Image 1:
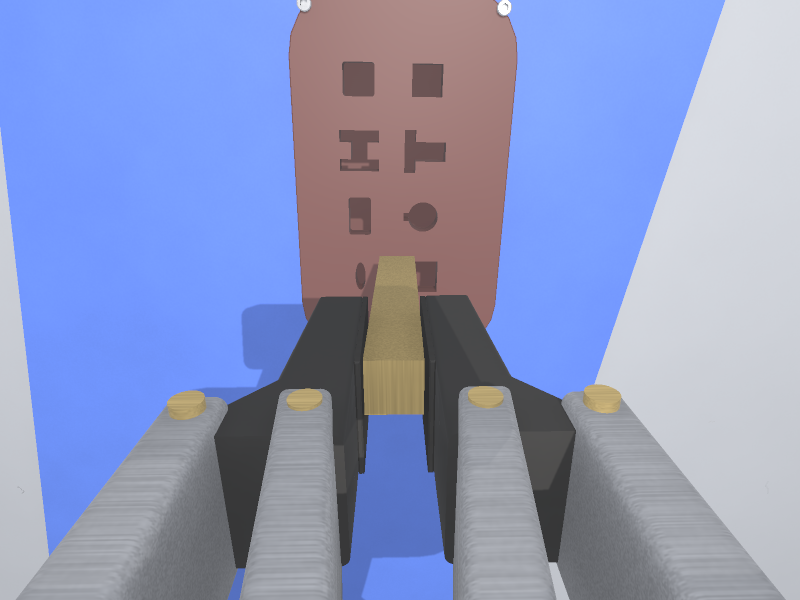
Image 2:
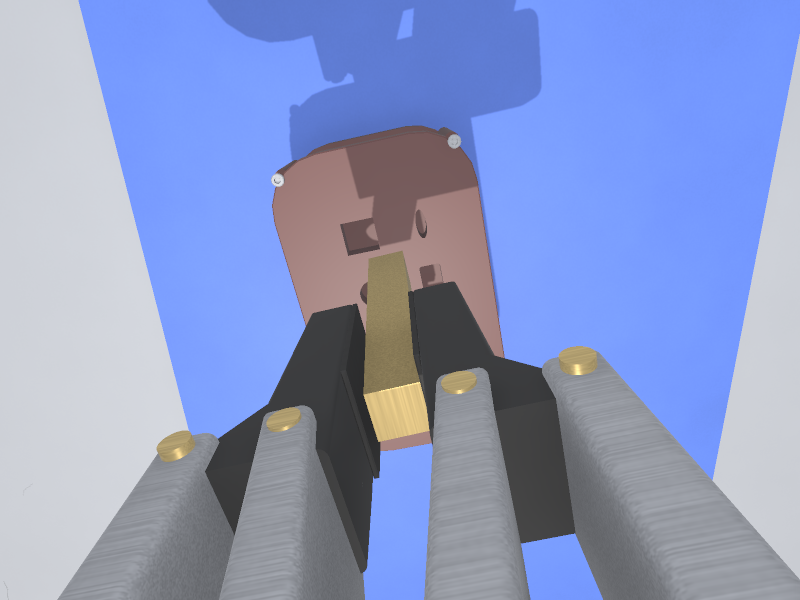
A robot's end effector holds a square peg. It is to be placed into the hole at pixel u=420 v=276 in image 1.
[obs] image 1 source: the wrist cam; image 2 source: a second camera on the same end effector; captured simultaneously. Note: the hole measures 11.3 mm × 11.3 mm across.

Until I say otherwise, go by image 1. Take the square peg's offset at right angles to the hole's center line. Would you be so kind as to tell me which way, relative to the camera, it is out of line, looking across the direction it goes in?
Toward the camera
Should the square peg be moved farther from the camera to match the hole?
Yes
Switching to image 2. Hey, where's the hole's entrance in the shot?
(360, 236)
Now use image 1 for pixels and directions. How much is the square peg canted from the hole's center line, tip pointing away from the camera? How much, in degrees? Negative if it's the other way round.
+2
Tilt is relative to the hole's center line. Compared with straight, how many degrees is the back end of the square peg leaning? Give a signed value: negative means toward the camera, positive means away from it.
-2°
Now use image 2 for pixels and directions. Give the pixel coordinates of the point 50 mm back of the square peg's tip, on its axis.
(395, 349)
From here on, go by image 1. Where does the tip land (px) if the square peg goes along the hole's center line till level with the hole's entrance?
(396, 255)
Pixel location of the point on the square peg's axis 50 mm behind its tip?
(395, 336)
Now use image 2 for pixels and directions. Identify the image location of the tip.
(389, 270)
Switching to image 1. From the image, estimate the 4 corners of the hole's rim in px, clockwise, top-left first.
(405, 261), (437, 261), (436, 292), (404, 291)
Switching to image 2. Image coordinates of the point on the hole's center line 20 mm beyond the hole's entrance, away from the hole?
(356, 253)
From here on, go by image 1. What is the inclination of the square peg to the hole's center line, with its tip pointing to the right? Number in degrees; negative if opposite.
+1
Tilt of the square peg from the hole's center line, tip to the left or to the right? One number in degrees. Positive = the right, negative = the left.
+1
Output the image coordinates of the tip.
(397, 272)
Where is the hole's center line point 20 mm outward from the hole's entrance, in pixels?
(424, 297)
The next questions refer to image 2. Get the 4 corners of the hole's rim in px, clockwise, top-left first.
(339, 224), (372, 217), (380, 249), (348, 255)
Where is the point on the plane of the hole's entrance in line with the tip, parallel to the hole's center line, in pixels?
(389, 253)
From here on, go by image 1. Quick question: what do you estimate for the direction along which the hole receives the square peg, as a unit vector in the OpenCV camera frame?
[-0.02, -0.37, 0.93]
